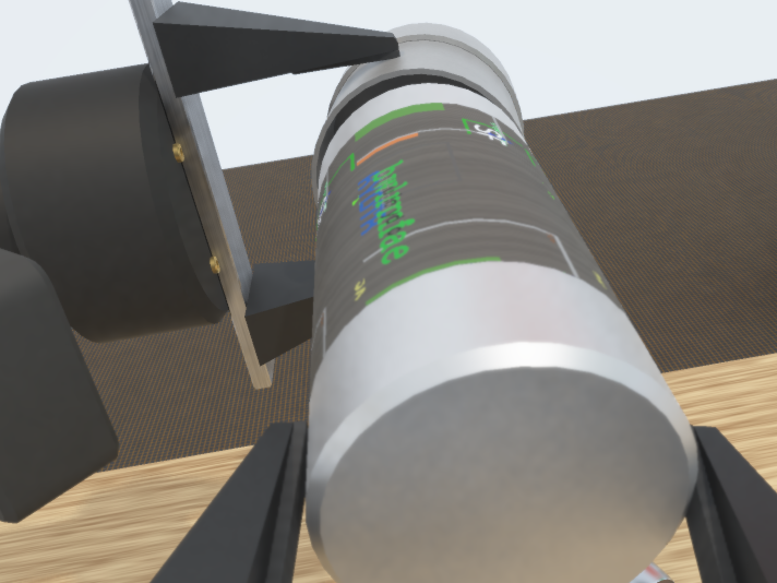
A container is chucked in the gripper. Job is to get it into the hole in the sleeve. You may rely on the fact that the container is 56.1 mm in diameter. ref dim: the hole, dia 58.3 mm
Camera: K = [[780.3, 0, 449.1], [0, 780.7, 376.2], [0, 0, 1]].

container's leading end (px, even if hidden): (427, 191)
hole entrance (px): (421, 184)
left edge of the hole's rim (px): (316, 175)
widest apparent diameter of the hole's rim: 210 px
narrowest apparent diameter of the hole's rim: 203 px
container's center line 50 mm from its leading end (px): (450, 285)
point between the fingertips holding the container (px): (492, 436)
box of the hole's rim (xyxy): [316, 75, 526, 278]
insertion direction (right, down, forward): [0.00, -0.54, 0.84]
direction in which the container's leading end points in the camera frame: [-0.12, -0.58, 0.80]
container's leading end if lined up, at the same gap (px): (420, 201)
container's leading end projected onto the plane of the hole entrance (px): (428, 174)
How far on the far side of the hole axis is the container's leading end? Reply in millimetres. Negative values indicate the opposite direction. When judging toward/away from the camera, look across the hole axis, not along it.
-2.8
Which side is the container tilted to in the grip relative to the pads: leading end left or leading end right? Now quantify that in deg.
left, 7°
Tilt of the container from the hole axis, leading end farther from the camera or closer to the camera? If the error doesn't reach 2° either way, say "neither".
closer
